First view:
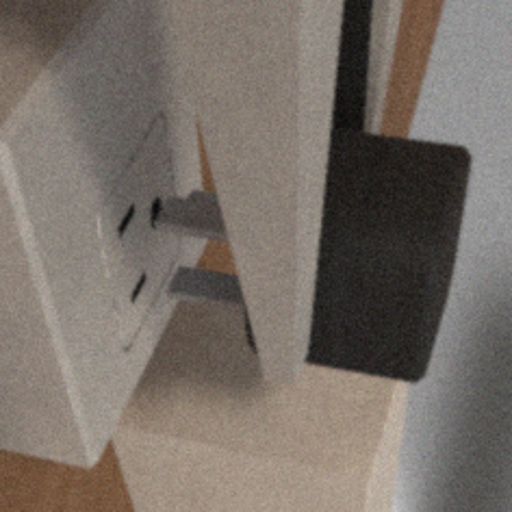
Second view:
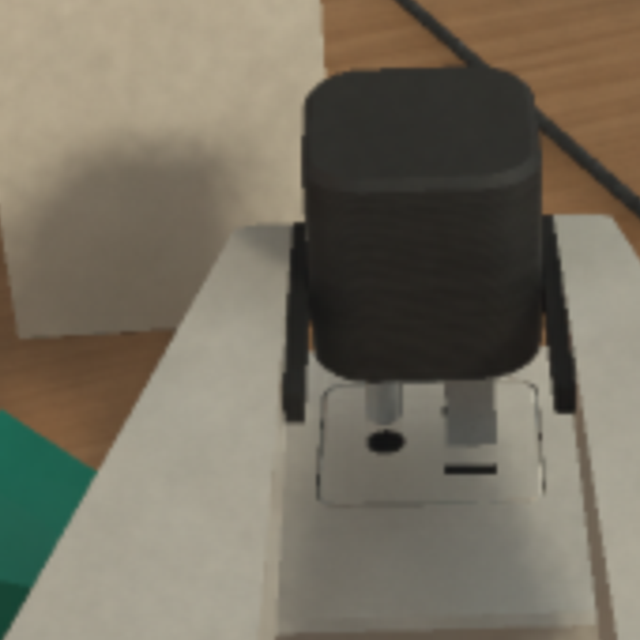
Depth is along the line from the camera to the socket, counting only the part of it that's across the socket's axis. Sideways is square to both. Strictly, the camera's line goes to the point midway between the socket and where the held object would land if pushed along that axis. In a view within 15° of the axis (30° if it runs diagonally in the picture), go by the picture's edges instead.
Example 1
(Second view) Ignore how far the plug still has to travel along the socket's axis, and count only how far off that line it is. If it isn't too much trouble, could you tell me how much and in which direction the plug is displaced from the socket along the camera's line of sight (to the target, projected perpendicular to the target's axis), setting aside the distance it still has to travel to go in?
2.6 mm toward the camera
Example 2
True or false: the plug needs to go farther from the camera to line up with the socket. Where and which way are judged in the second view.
True
